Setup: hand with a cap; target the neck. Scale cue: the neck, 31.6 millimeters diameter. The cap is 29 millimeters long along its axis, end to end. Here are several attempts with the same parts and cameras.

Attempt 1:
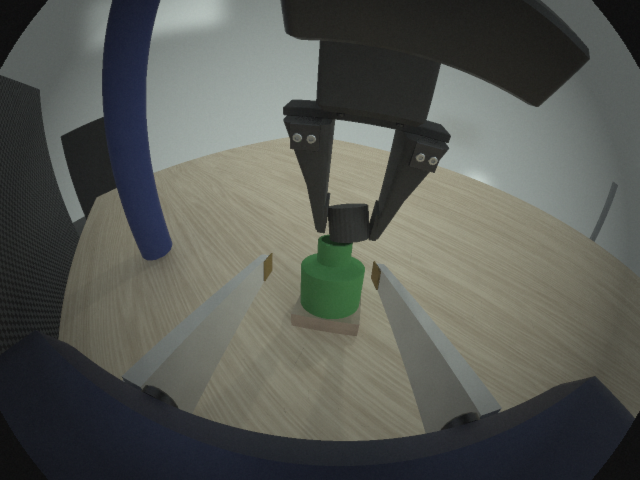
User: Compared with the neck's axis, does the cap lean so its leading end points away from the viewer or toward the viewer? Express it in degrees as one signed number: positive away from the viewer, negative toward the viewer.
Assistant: -5
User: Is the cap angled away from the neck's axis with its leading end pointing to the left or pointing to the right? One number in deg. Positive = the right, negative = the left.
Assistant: 9
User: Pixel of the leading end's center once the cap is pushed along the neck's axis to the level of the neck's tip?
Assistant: [349, 241]
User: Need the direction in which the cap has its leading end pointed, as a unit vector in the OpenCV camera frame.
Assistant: [0.08, 0.97, 0.25]

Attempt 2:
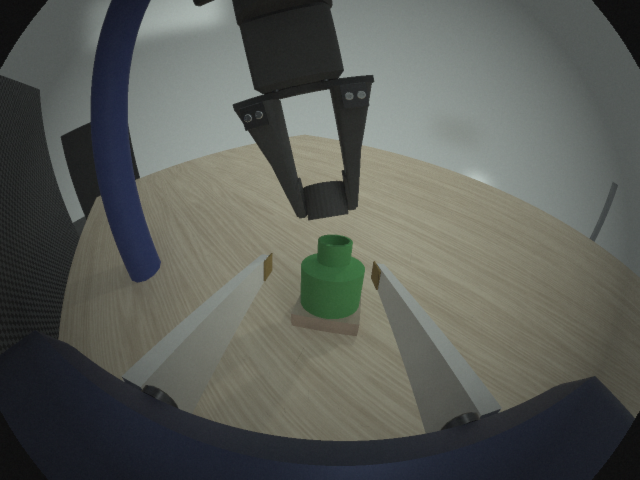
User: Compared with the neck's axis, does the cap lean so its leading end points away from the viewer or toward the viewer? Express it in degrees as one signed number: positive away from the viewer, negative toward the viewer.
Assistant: -14
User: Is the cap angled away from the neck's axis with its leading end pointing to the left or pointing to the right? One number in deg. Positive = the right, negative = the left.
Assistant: 14
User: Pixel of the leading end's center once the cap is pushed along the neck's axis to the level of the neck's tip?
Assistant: [326, 238]
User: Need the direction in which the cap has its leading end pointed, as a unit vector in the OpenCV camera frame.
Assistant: [0.16, 0.98, 0.10]

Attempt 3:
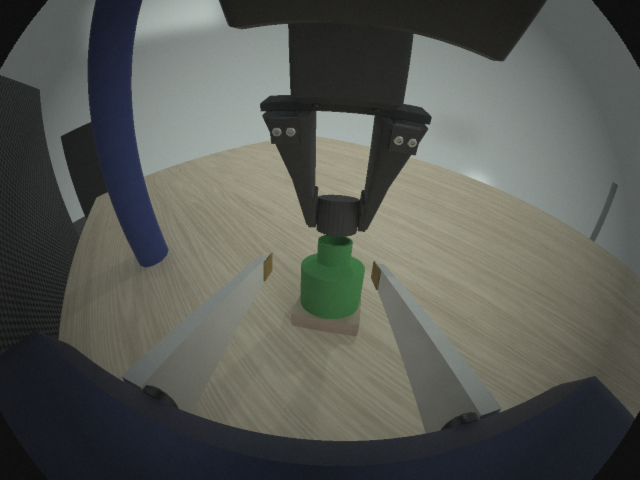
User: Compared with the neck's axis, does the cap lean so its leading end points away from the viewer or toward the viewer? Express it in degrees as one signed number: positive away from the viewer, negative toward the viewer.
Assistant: 0
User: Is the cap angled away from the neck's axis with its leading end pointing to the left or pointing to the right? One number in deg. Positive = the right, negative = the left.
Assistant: 0
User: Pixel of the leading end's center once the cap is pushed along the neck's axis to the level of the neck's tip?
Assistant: [335, 239]
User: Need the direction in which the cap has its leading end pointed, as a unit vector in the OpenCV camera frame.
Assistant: [-0.06, 0.94, 0.34]

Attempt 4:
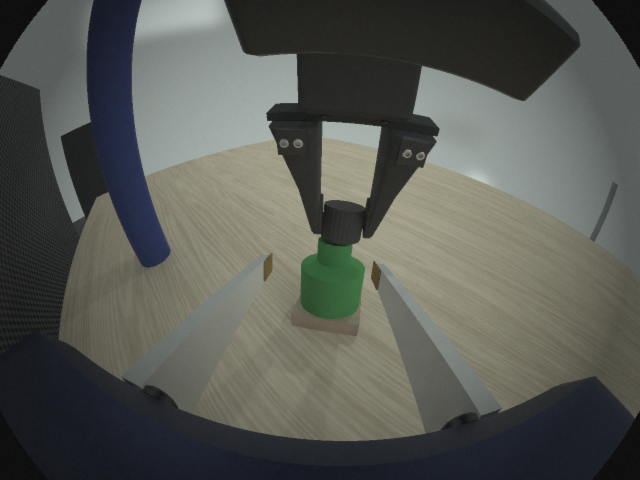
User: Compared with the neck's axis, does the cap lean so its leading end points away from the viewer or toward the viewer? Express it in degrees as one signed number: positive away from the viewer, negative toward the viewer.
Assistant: 3
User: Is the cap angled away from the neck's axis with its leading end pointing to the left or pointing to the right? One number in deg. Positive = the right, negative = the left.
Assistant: -4
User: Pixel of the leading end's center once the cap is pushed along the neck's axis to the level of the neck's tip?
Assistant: [340, 240]
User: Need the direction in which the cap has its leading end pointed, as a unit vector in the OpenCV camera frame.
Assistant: [-0.12, 0.91, 0.40]

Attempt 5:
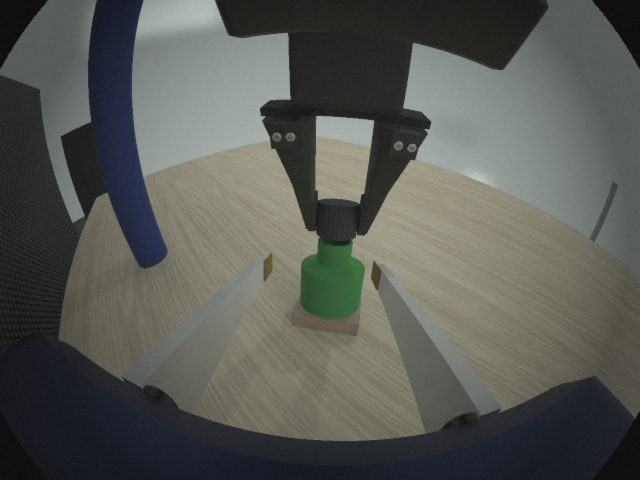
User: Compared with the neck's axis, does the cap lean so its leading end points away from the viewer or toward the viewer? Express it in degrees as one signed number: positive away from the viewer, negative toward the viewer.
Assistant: 0
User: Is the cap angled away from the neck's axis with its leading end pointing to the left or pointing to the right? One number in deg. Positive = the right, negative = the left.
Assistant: 0
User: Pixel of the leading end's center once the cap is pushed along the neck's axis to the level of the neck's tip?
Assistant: [335, 239]
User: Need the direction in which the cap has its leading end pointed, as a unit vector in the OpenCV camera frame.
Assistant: [-0.06, 0.94, 0.34]

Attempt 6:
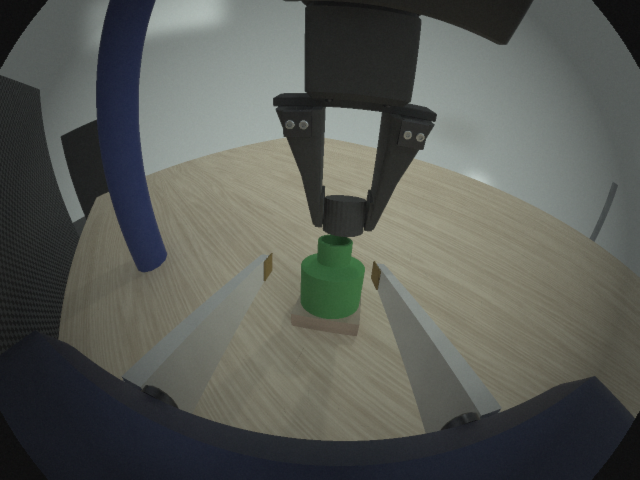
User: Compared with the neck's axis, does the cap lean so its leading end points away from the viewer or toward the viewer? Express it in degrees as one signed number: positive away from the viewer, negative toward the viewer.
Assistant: 0
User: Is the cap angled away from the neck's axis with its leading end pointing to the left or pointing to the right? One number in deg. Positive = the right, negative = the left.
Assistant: 1
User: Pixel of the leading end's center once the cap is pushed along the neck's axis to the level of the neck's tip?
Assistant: [341, 240]
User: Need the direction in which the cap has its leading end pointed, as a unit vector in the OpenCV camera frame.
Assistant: [-0.05, 0.94, 0.34]

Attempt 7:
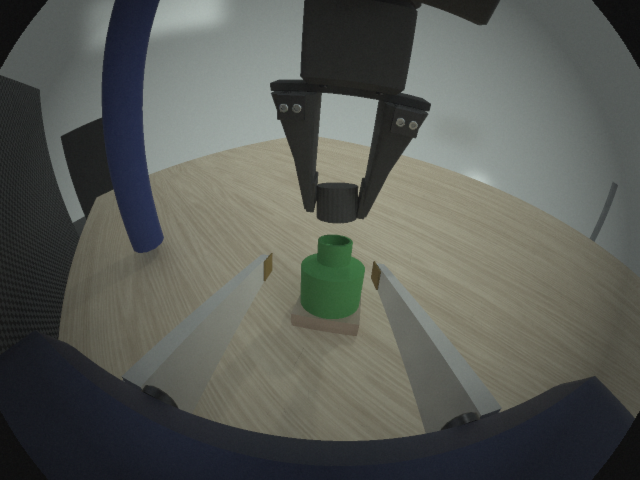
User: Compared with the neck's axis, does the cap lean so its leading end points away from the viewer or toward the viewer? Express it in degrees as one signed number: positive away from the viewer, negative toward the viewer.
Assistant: 3
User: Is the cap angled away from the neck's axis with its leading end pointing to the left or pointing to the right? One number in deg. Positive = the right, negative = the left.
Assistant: 3
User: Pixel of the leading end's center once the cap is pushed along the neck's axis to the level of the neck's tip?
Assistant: [335, 238]
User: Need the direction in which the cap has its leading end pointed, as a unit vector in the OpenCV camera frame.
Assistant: [0.01, 0.92, 0.38]

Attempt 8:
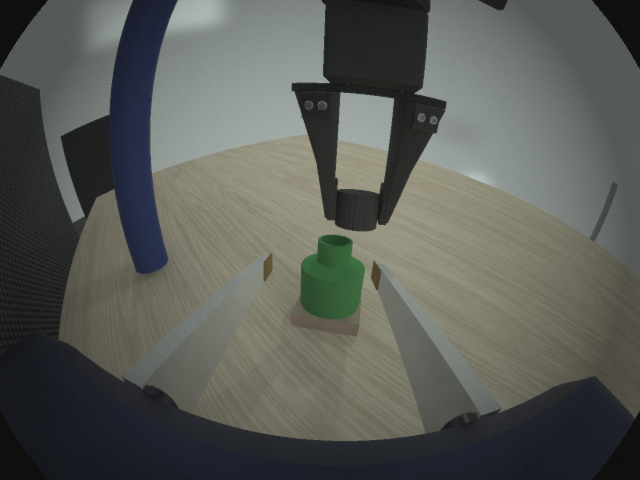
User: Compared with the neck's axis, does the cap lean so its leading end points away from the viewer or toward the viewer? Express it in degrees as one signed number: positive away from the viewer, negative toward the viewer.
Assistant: 0
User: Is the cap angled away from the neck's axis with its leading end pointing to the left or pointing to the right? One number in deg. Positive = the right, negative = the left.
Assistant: 0
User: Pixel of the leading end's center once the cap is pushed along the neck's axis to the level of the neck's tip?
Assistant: [353, 243]
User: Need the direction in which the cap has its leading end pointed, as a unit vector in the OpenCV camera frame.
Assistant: [-0.06, 0.94, 0.34]
